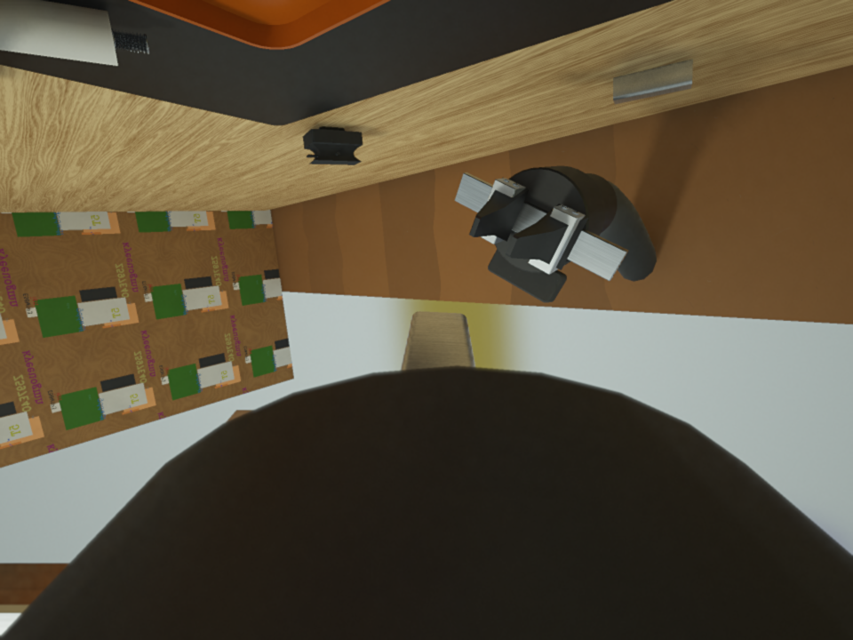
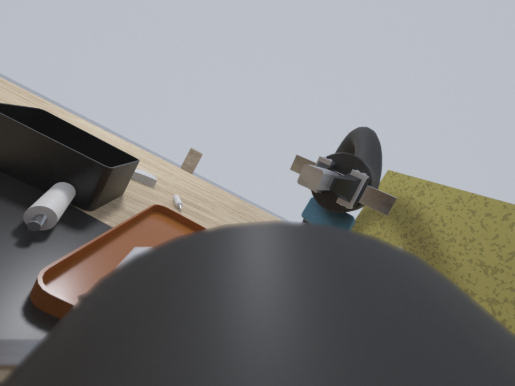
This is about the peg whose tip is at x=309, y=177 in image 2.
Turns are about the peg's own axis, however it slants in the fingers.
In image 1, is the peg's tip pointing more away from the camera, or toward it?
away
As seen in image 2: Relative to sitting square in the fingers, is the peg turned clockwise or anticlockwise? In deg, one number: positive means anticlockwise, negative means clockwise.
2
